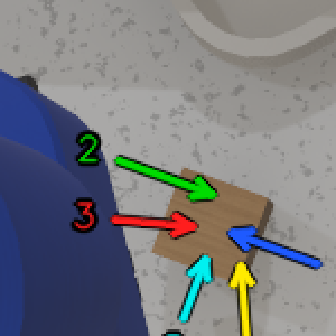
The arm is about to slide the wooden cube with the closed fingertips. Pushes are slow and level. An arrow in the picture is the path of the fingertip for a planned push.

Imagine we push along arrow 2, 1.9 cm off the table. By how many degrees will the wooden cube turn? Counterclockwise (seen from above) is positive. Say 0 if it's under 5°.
-25
